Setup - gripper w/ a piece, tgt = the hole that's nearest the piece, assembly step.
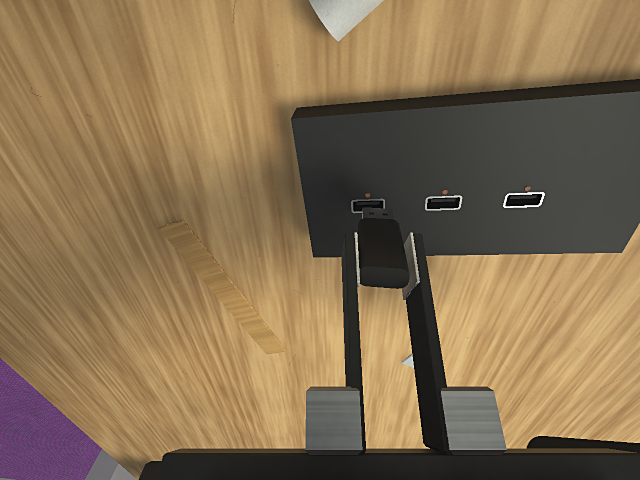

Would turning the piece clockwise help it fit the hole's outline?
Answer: No.

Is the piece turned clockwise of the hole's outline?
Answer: Yes.

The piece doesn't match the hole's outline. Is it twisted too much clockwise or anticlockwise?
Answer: clockwise

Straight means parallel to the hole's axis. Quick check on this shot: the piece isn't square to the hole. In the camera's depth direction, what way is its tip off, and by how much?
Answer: Away from the camera, 8°

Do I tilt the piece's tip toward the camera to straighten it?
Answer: Yes.

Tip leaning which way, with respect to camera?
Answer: Away from the camera.

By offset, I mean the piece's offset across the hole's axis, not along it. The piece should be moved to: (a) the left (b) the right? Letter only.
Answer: a

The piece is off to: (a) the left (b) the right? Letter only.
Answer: b
